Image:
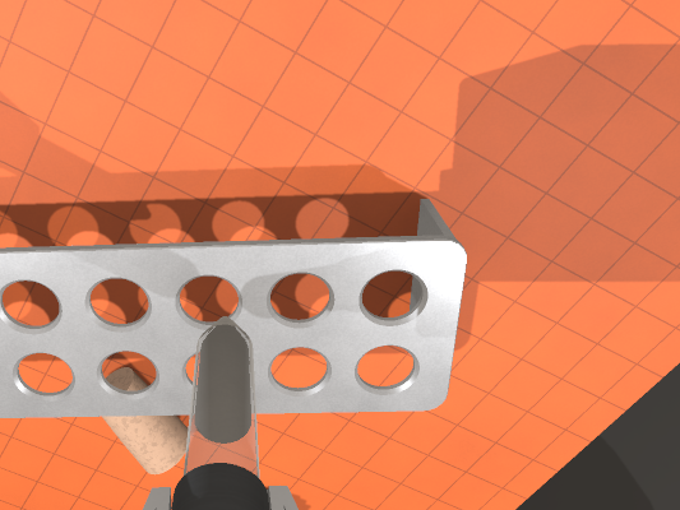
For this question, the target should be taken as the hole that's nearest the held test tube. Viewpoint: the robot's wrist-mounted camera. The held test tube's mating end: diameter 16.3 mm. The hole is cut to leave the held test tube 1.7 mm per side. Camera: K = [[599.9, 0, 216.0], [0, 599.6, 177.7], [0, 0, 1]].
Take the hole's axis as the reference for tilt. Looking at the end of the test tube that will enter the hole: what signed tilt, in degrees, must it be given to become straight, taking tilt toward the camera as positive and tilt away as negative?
6°

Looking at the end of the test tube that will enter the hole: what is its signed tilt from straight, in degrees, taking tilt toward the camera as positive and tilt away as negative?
-6°

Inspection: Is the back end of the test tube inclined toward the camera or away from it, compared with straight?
The back end is inclined 6° toward the camera.

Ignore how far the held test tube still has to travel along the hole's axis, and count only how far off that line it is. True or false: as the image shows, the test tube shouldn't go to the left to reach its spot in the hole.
False

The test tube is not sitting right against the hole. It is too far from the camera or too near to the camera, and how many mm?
Too near to the camera, by 1.6 mm.
